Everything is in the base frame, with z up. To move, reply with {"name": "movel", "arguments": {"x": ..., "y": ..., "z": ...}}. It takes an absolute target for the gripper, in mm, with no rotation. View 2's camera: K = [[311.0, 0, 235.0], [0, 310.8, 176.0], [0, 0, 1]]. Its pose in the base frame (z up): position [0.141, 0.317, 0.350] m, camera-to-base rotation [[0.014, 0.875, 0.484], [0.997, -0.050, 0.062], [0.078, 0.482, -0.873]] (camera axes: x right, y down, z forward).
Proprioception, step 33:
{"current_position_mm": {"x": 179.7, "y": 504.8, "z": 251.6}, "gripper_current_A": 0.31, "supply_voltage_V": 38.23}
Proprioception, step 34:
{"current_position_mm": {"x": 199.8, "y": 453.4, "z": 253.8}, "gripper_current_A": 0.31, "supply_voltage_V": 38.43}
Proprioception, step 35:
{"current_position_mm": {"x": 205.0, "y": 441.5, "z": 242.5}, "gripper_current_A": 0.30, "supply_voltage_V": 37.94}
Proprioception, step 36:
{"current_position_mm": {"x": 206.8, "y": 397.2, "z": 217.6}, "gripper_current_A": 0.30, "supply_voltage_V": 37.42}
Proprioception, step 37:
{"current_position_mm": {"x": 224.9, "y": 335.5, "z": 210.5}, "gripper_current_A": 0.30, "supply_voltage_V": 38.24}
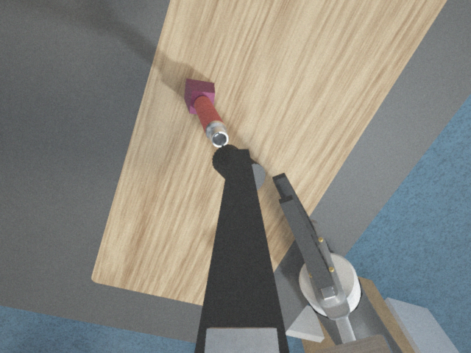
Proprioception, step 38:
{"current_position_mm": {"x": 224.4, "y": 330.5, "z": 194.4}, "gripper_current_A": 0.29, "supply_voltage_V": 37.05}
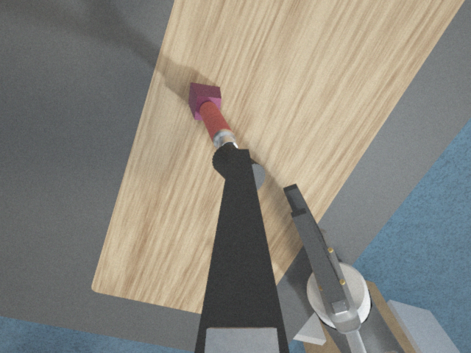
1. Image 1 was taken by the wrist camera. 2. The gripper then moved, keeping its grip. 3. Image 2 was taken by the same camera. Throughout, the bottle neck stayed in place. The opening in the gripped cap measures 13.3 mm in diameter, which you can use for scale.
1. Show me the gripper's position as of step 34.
{"x": 199.8, "y": 453.4, "z": 253.8}
